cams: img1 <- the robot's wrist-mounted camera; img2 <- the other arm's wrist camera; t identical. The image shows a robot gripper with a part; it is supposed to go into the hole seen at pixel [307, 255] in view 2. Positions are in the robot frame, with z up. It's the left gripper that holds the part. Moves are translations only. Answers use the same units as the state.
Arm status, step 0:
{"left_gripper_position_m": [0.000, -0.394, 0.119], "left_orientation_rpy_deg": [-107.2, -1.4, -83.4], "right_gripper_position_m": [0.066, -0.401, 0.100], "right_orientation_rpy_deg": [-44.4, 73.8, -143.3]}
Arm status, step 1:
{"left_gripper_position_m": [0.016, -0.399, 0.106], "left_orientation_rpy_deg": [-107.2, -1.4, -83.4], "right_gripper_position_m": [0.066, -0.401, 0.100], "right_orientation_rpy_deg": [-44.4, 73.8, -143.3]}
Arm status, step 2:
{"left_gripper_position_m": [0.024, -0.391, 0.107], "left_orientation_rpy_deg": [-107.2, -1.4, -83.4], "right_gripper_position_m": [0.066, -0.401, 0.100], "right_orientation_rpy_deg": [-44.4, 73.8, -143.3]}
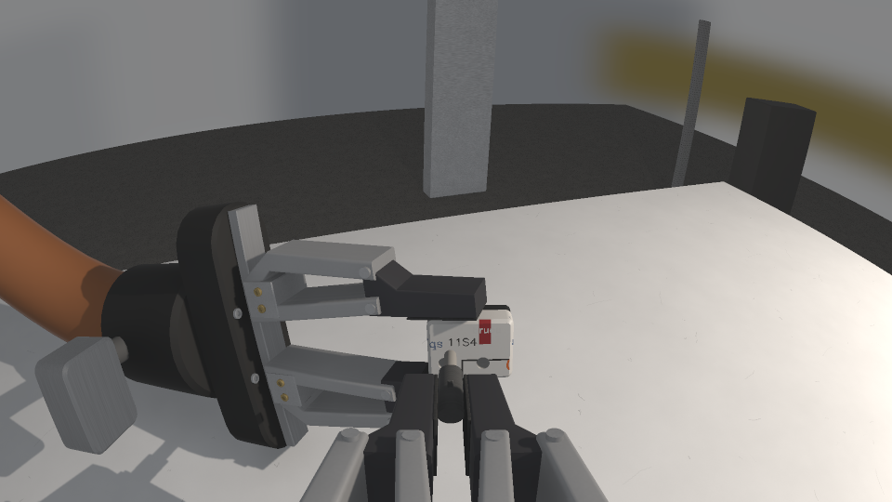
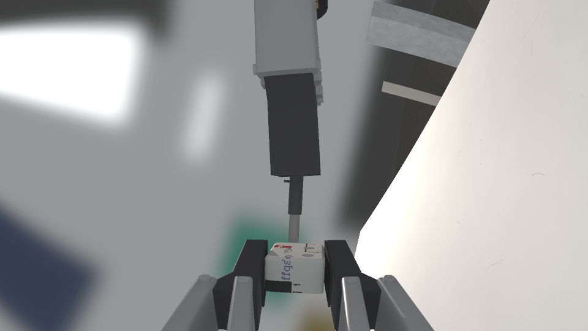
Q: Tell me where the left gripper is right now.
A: [0.024, -0.391, 0.107]

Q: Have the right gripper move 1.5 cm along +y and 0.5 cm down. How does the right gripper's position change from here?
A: [0.000, 0.015, -0.005]
